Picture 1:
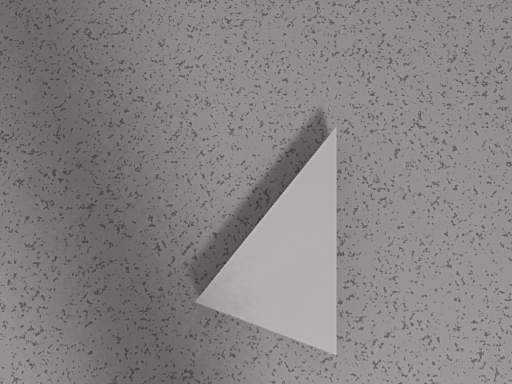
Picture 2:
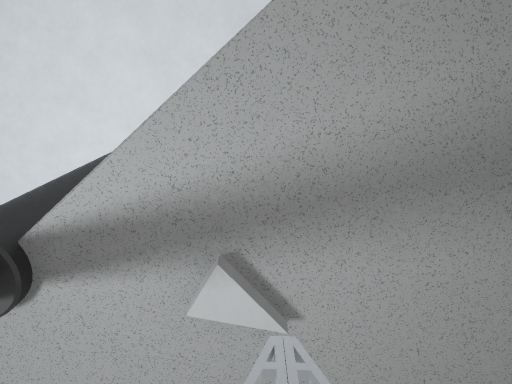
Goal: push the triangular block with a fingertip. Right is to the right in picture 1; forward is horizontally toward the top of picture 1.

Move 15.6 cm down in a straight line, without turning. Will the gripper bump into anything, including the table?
No
